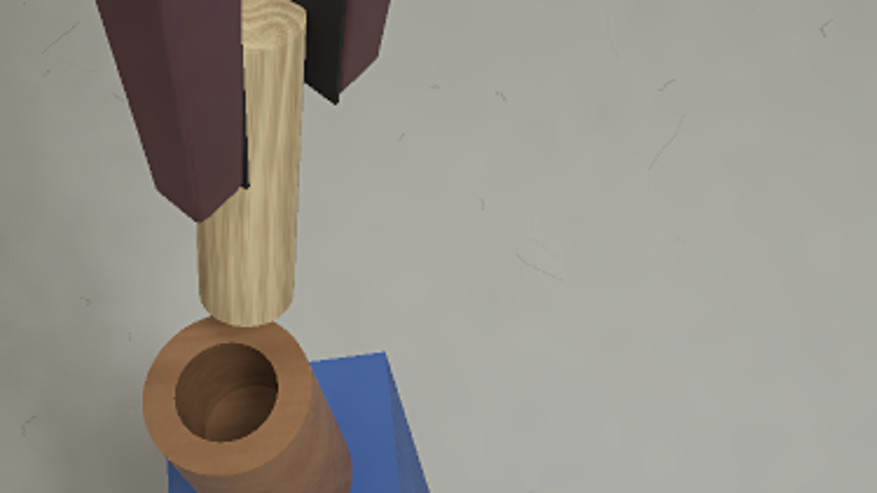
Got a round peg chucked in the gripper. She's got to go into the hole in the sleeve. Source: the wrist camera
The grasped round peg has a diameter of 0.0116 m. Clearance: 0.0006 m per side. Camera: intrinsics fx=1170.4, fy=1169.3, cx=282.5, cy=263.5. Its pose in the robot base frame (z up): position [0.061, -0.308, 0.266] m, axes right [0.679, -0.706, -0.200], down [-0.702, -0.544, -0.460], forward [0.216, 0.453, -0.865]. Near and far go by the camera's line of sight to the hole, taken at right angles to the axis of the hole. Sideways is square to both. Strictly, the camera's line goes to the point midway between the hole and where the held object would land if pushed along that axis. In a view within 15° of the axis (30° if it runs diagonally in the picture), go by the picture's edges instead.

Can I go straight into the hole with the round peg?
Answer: Not yet. Tilt the round peg's upper end 18.2° left and 7.4° to the near side, pivoting on its lower end. Shift the round peg 8.3 mm left and 8.8 mm to the near side. Then push it straight in.
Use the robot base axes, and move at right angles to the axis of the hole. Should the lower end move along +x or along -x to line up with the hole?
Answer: -x
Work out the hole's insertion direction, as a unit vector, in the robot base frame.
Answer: [0.00, 0.00, -1.00]
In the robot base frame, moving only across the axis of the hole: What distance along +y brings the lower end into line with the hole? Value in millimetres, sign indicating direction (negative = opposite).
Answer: -5.9
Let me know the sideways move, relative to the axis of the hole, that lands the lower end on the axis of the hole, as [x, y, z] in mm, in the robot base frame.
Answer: [-10.6, -5.9, 0.0]
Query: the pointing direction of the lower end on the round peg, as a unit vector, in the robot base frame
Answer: [-0.33, -0.02, -0.94]
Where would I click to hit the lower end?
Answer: [246, 290]
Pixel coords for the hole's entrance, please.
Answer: [226, 391]
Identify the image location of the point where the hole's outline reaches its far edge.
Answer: [203, 350]
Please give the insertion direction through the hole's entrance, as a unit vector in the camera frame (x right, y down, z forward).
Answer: [0.20, 0.46, 0.87]
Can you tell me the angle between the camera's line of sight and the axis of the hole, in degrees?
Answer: 25.9
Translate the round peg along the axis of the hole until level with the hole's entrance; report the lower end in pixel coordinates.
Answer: [252, 301]
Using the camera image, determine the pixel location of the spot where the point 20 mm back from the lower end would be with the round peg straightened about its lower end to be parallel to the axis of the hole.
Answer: [204, 208]
